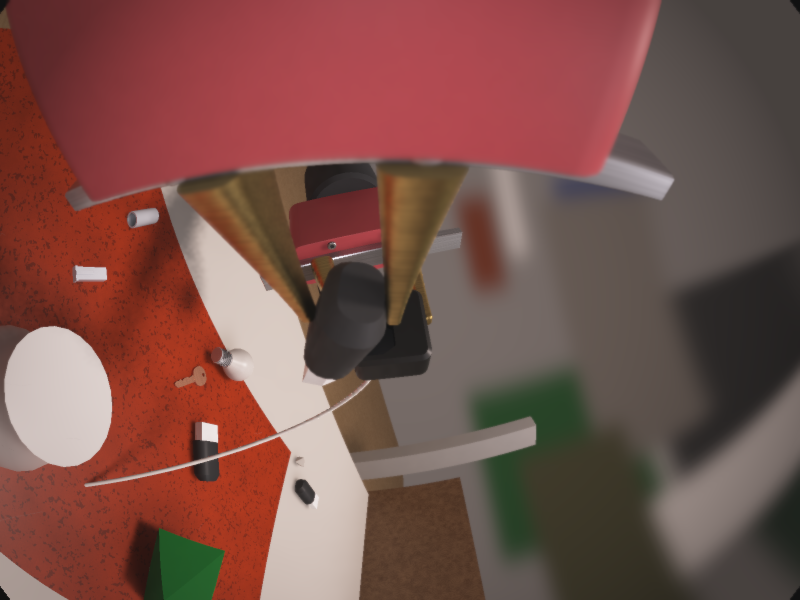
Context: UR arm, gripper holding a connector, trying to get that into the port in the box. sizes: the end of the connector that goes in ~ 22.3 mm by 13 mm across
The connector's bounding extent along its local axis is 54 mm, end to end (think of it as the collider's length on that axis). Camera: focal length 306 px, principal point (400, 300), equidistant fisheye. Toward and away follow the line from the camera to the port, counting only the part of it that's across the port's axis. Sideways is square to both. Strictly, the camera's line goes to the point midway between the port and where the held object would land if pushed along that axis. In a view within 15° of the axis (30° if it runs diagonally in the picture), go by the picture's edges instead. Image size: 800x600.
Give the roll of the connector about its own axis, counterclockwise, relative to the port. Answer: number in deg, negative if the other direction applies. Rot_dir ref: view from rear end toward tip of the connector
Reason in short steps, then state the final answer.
Across its tip, its midline runs from (306, 355) to (337, 361)
Matched to the port, that would run from (306, 357) to (337, 359)
So it's rolled about 8° clockwise
So: -8

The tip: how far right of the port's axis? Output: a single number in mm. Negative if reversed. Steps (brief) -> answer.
Tip at (322, 358), port at (377, 329)
Gap along the axis ≈ 3.1 mm
Pushed straight in, it lands at (323, 361)
Its miss has a component of 61.2 px left
Scale that way ≈ 2.41 px/mm
Offset = 61.2 / 2.41 = 25.4 mm
So: -25.4

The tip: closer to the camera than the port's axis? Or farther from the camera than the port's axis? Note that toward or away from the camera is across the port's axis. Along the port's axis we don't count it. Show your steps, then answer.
Tip at (322, 358), port at (377, 329)
Gap along the axis ≈ 3.1 mm
Pushed straight in, it lands at (323, 361)
Its miss has a component of 14.5 px closer to the camera
Scale that way ≈ 2.17 px/mm
Offset = 14.5 / 2.17 = 6.7 mm
So: Closer

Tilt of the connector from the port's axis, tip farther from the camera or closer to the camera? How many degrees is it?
Farther, 11°

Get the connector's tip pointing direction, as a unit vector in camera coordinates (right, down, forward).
[-0.40, 0.48, 0.78]

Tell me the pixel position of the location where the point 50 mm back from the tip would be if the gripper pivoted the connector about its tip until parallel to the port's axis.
(282, 283)
